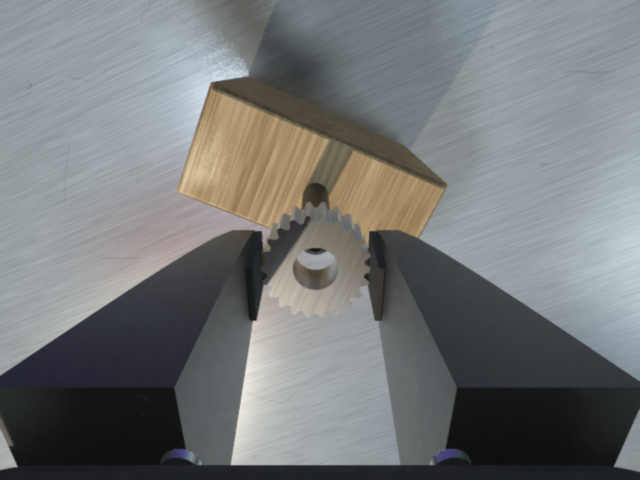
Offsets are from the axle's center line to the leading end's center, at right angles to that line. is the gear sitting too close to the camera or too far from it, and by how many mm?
too far from the camera, 2 mm
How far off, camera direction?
2 mm too far from the camera.
